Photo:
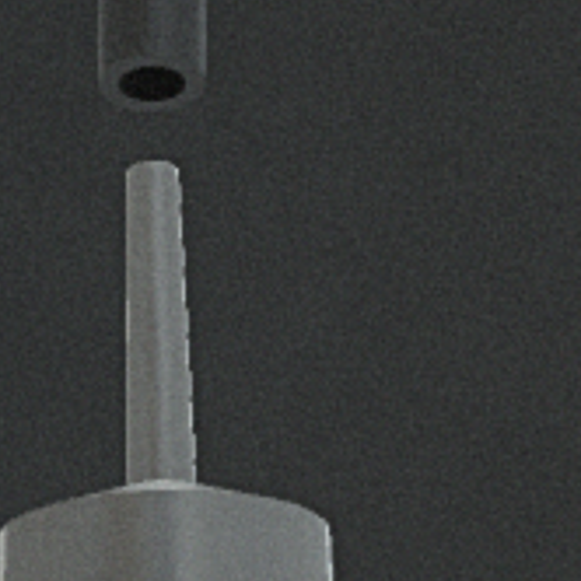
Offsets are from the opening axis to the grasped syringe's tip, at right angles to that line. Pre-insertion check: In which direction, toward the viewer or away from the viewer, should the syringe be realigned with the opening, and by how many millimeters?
Away from the viewer, 1 mm
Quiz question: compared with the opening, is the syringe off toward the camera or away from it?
Toward it
